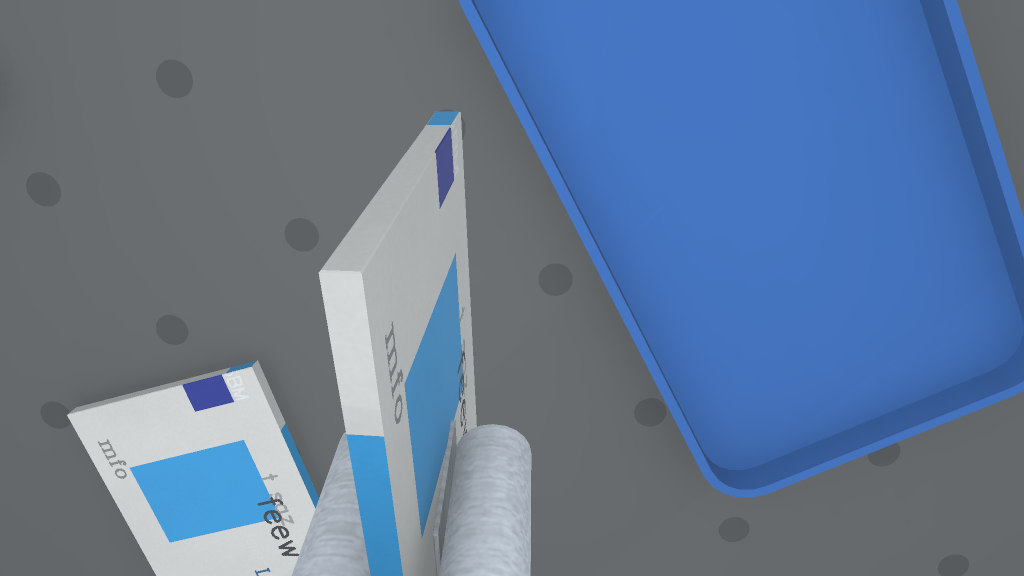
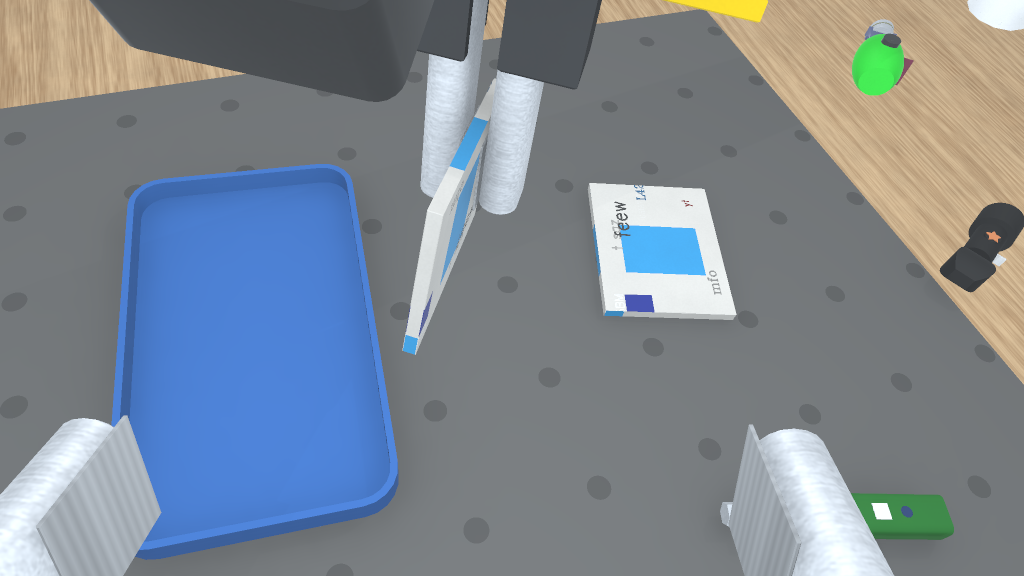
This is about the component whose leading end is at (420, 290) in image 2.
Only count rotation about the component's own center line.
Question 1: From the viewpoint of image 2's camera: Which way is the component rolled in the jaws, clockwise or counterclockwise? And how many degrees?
Clockwise, 4°
